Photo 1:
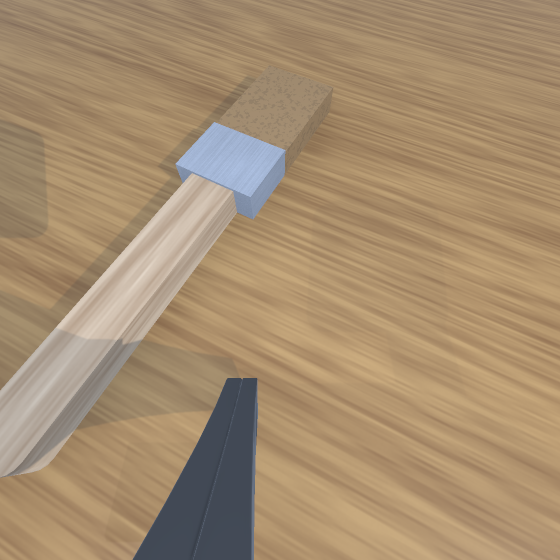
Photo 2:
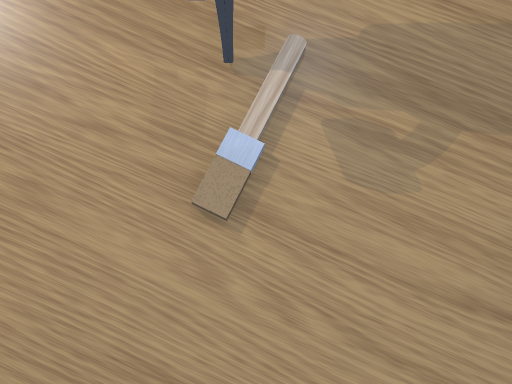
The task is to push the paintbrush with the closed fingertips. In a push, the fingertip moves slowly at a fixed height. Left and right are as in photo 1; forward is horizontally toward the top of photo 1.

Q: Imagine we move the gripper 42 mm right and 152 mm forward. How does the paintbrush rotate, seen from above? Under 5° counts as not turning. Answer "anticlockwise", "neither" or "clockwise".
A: neither
